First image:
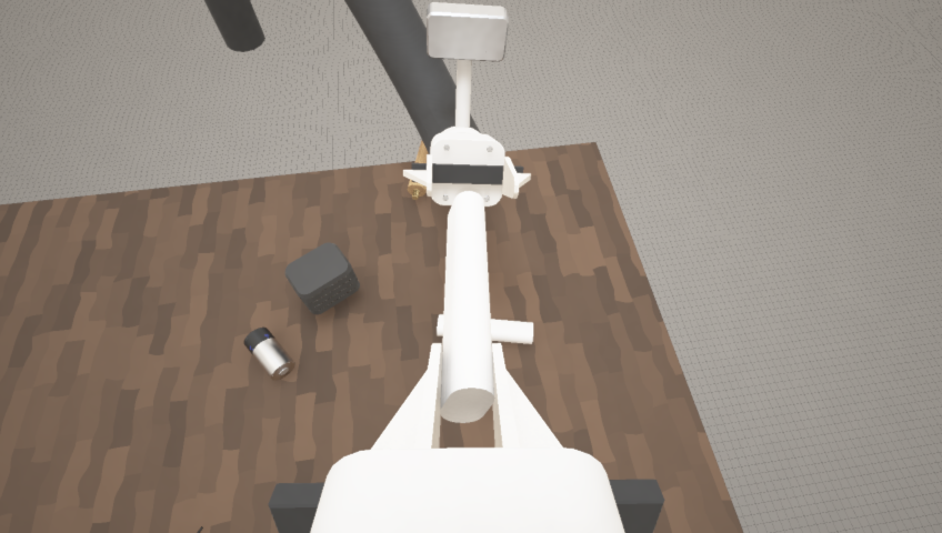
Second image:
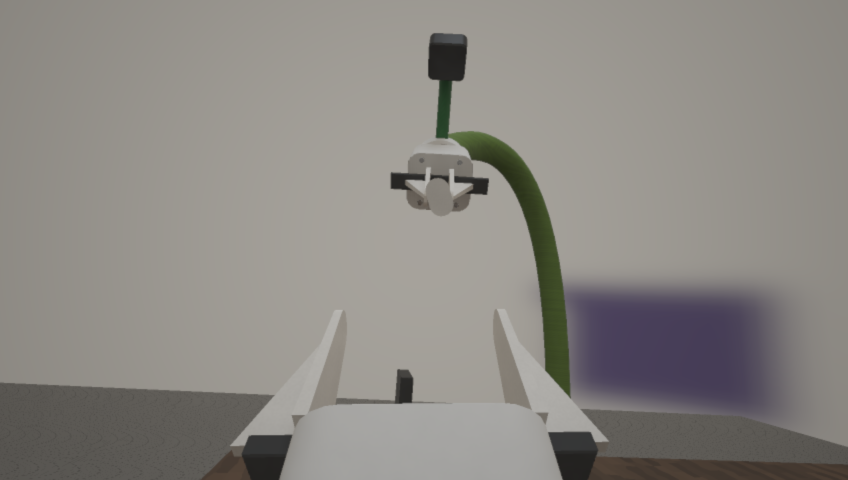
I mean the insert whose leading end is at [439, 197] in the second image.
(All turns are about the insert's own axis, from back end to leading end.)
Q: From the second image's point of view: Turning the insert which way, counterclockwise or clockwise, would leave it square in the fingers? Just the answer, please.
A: Clockwise

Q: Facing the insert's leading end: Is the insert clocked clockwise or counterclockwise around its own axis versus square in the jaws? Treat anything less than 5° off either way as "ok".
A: Counterclockwise
